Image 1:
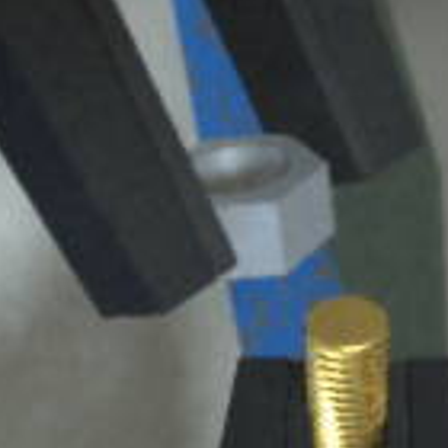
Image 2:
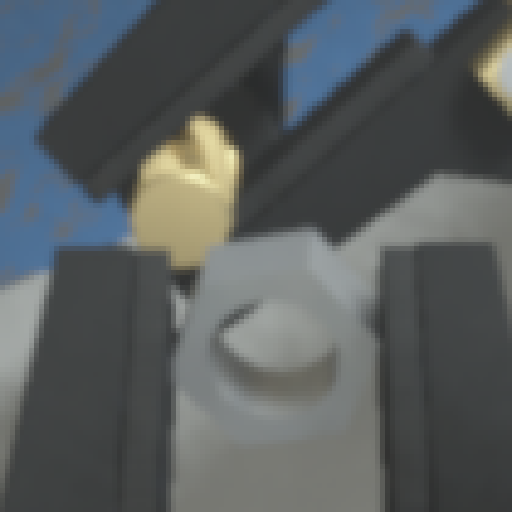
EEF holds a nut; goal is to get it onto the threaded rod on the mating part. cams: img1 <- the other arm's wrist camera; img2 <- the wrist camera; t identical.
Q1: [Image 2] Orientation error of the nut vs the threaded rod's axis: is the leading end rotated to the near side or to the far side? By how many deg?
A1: 10° to the near side

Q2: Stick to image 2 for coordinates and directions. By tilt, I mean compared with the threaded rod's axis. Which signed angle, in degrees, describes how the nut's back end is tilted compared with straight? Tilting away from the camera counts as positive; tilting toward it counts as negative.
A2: +10°
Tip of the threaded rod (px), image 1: (346,321)
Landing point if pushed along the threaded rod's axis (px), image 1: (256,344)
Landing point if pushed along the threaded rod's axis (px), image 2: (280,270)
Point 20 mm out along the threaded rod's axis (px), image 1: (343,139)
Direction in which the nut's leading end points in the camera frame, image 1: [0.08, 0.82, 0.57]
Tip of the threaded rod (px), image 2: (179,221)
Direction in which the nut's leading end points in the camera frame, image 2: [0.04, -0.42, 0.91]
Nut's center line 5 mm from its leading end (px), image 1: (240,188)
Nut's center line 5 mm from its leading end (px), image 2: (275,348)
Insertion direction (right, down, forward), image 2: [-0.01, -0.26, 0.96]
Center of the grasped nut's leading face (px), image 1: (248,241)
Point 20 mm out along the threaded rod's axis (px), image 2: (161,295)
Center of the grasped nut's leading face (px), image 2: (279,315)

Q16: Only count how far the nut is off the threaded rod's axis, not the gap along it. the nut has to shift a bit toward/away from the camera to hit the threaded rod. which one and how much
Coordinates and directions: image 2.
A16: toward, 2.9 mm

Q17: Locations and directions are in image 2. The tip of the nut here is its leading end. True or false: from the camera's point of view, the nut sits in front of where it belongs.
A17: False
